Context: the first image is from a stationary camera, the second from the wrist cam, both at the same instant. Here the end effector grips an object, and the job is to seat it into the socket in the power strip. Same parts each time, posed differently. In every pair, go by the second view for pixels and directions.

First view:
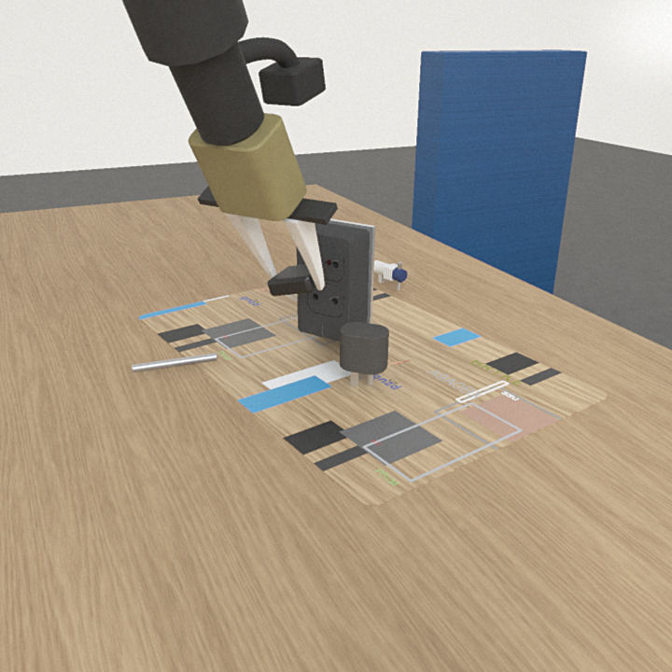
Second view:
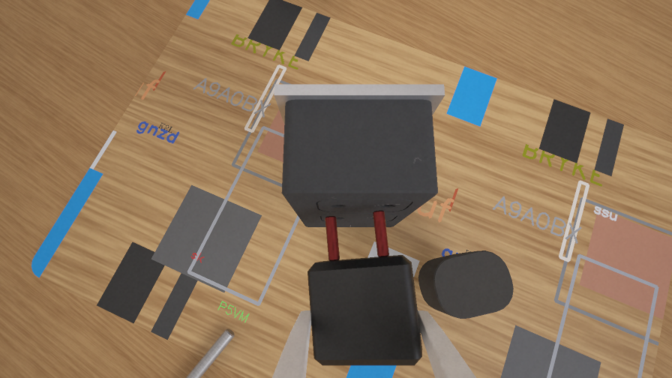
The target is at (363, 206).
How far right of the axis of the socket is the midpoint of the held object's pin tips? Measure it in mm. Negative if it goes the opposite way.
-3.6

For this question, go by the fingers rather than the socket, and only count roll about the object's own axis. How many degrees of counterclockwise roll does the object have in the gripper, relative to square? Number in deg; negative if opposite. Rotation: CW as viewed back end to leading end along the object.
15

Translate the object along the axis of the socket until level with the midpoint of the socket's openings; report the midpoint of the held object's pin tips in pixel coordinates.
(353, 206)

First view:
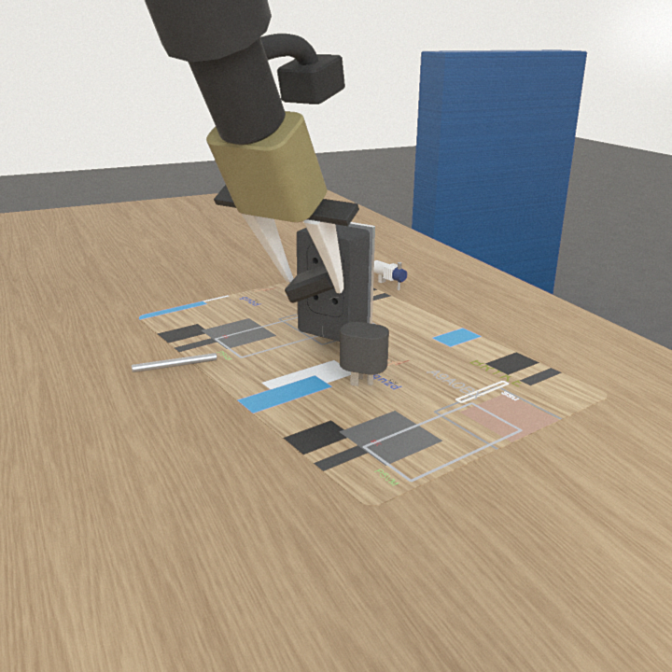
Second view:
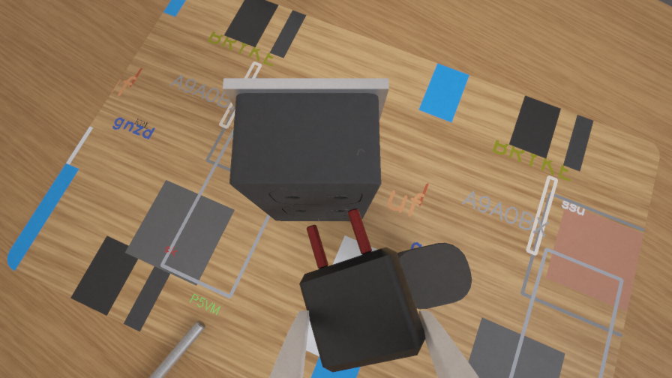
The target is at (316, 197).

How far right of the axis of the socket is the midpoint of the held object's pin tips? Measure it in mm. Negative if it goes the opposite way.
5.9

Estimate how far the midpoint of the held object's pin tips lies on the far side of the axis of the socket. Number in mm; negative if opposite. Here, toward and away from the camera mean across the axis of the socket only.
0.1

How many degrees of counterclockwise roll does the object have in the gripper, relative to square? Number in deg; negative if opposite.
25

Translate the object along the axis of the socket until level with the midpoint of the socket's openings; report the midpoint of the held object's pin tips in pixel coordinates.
(331, 198)

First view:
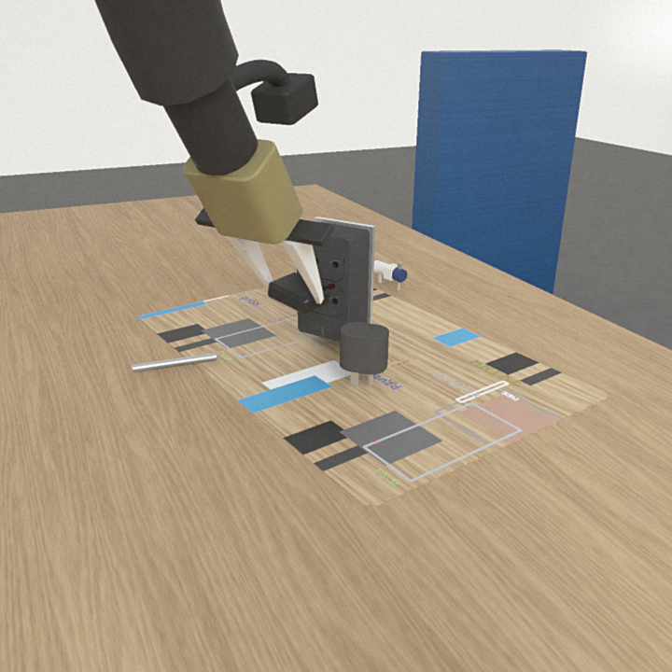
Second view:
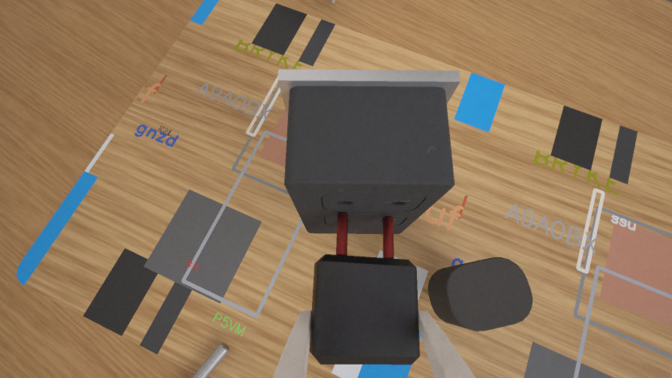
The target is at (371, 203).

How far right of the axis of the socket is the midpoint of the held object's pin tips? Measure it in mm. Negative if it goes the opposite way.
-2.2

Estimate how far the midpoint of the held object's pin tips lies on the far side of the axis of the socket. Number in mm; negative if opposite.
15.5

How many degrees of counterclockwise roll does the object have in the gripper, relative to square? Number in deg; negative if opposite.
-12

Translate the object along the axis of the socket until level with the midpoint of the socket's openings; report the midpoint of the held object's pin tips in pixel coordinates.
(365, 213)

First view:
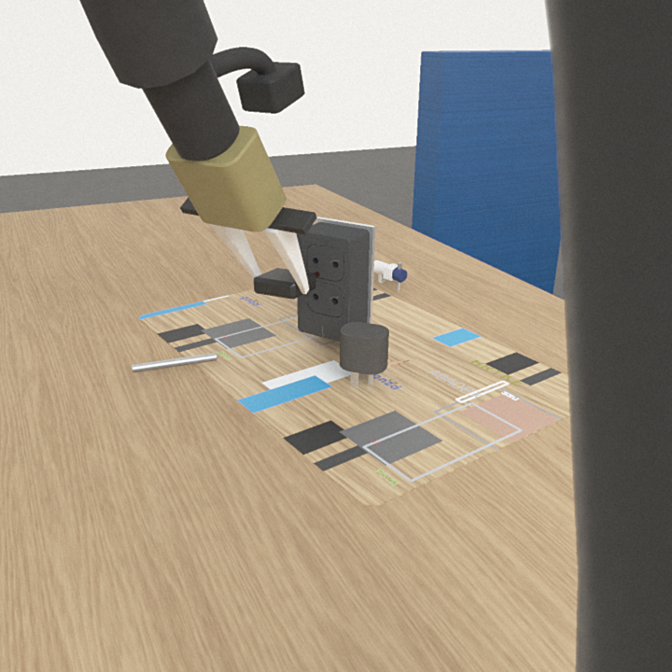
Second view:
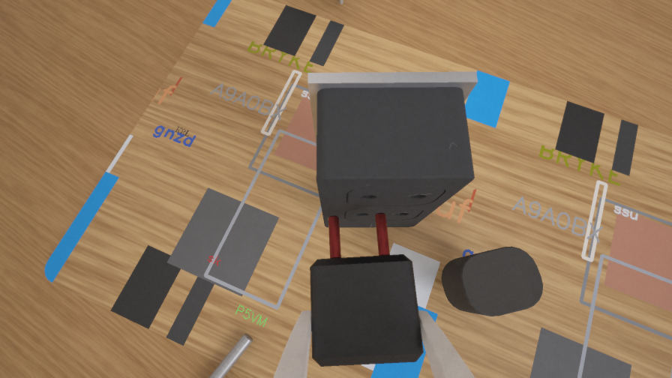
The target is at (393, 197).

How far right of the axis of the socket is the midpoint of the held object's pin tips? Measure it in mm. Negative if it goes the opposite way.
-14.6

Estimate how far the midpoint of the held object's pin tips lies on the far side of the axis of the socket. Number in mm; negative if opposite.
7.5

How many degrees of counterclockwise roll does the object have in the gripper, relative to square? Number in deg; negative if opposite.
3

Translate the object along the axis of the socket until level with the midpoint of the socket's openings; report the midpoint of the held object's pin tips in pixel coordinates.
(356, 203)

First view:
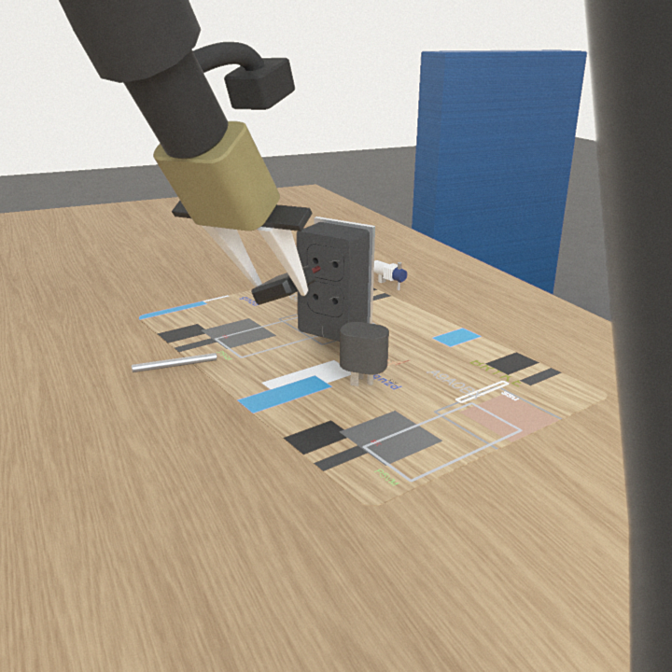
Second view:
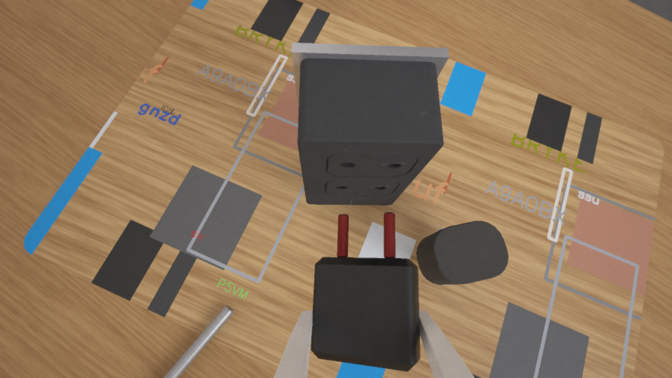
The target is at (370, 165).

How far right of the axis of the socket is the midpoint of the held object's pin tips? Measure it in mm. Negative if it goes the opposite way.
-2.4

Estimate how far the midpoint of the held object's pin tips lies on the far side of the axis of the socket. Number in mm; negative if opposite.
1.3

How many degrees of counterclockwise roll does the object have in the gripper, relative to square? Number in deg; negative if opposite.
23

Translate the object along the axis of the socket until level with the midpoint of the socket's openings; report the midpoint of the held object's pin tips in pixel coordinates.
(364, 167)

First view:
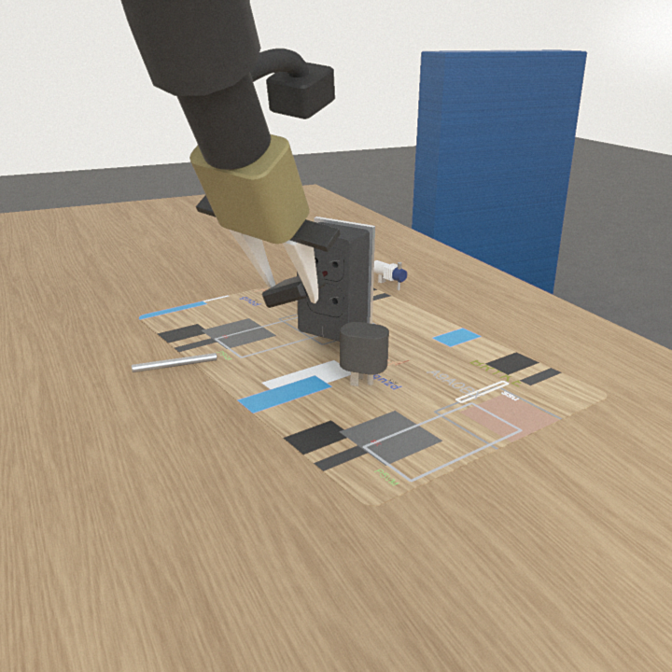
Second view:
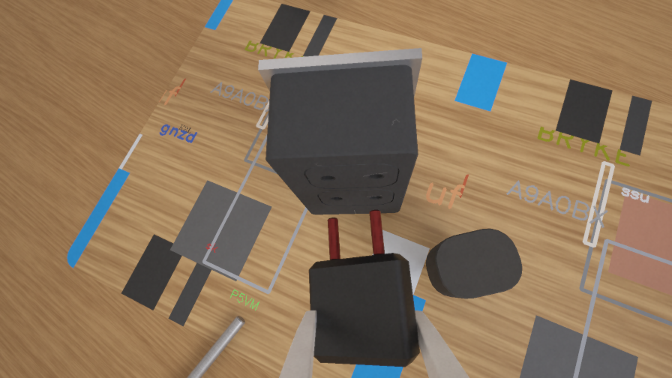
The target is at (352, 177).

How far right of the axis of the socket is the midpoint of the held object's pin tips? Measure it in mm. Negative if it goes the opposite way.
0.2

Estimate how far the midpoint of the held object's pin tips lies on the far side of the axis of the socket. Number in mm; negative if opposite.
7.1

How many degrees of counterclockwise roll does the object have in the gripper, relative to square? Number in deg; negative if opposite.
30

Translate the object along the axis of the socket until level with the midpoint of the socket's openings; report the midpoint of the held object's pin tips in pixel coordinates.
(352, 183)
